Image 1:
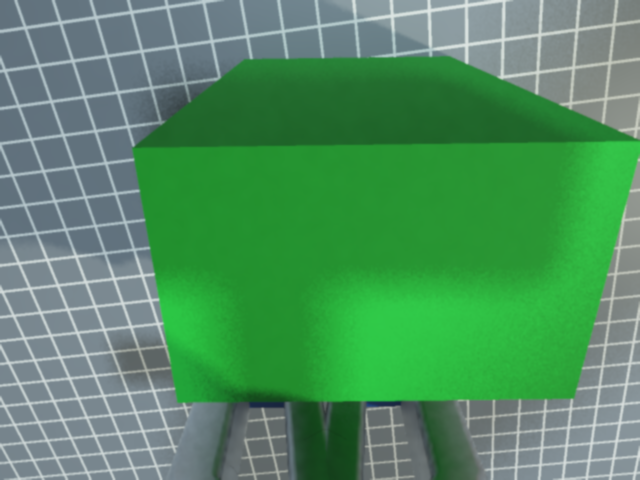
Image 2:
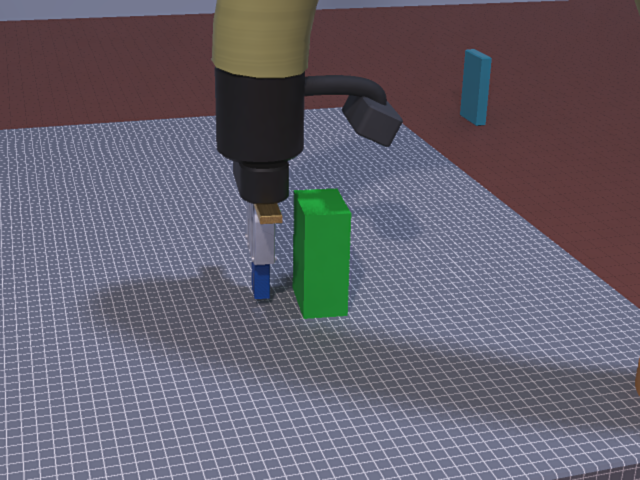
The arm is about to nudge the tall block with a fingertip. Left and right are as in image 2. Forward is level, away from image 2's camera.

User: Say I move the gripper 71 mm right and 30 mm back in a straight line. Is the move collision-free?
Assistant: No.
